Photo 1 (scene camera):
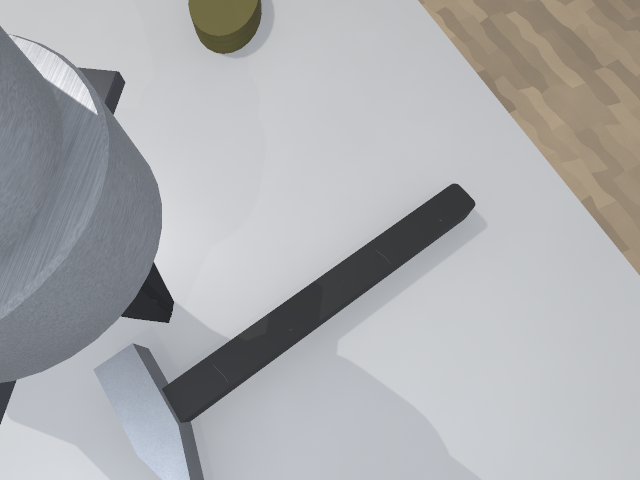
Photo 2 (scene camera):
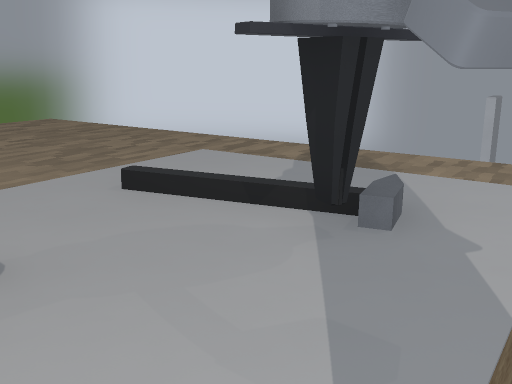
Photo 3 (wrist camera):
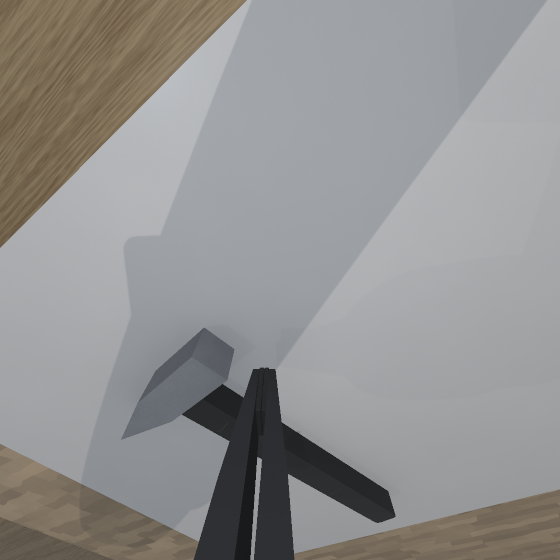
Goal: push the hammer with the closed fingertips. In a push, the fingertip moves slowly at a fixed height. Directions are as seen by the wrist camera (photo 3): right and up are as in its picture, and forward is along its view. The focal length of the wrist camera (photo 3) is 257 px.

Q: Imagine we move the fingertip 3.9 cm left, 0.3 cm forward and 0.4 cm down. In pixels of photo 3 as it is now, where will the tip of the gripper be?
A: (186, 386)

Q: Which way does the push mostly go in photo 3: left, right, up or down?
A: left

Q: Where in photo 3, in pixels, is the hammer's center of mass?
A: (198, 396)

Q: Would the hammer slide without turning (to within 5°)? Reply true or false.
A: false

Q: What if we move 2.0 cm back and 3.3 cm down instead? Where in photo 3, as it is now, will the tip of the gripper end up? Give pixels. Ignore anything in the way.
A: (262, 480)
